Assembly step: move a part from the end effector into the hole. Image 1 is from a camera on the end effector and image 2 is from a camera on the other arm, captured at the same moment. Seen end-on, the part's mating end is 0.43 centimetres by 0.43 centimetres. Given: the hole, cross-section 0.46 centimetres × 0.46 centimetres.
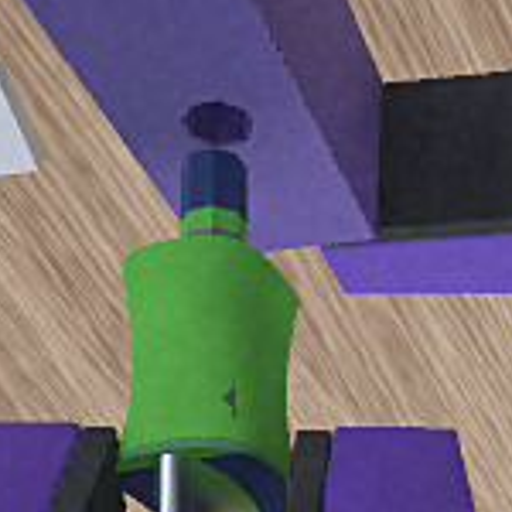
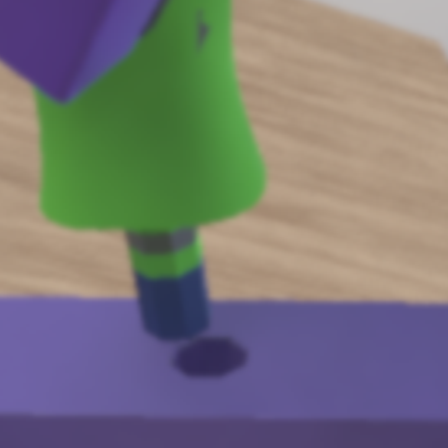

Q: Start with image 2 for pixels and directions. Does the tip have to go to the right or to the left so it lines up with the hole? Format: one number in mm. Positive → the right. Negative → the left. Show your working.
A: Tip at [178, 323], hole at [209, 356]
Gap along the axis ≈ 2.0 mm
Pushed straight in, it lands at [181, 348]
Its miss has a component of 27.5 px to the left
Scale that way ≈ 15.33 px/mm
Offset = 27.5 / 15.33 = 1.8 mm
So: 1.8
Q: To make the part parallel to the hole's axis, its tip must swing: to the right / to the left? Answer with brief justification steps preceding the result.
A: Tip at [178, 323]
10 mm back along its center line: [154, 188]
If it were straight, that would be at [163, 184]
The difference has a component of 8.4 px to the left
At about 16.54 px/mm, that's 8.4 / 16.54 = 0.5 mm
Its rear end leans asin(0.5 / 10) = 3° that way, so its tip points to the right
So: Left
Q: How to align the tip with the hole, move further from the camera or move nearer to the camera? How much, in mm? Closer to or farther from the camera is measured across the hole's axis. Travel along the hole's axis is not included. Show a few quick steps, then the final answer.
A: Image 2: tip at [178, 323], hole at [209, 356]
Image 1: tip at [214, 165], hole at [218, 124]
Let g be the gap along the axis, d the offset away from image 2's camera, and s the offset to the right in image 2
s ≈ -1.8 mm
In image 2 it looks 2.4 mm out along the axis: 0.85 g + 0.53 d + 0.01 s = 2.4
In image 1 it looks 0.0 mm across the axis (right is positive): -0.81 d - 0.59 s = 0.0
Solving: g = 2.0 mm, d = 1.3 mm
So: Nearer, 1.3 mm
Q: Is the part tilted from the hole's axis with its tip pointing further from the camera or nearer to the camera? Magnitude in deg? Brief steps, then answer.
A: Tip at [178, 323]
10 mm back along its center line: [154, 188]
If it were straight, that would be at [163, 184]
The difference has a component of 3.2 px nearer to the camera
At about 7.12 px/mm, that's 3.2 / 7.12 = 0.4 mm
Its rear end leans asin(0.4 / 10) = 2° that way, so its tip points further from the camera
So: Further, 2°
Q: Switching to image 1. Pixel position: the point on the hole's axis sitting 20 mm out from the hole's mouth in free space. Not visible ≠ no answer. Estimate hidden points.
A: [194, 372]
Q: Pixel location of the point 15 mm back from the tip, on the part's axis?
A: [211, 350]
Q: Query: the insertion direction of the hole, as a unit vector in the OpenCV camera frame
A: [0.01, -0.90, 0.43]
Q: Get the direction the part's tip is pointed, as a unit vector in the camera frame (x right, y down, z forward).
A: [-0.05, -0.91, 0.40]
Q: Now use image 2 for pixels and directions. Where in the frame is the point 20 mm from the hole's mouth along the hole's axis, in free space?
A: [181, 65]
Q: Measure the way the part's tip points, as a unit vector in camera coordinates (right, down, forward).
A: [0.03, 0.78, 0.62]
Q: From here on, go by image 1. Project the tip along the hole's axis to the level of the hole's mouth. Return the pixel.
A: [216, 143]
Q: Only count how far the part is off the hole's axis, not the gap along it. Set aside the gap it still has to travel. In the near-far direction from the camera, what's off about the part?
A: It's too far from the camera.
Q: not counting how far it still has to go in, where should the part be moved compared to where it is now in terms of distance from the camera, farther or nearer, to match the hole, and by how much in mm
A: nearer, 2.2 mm
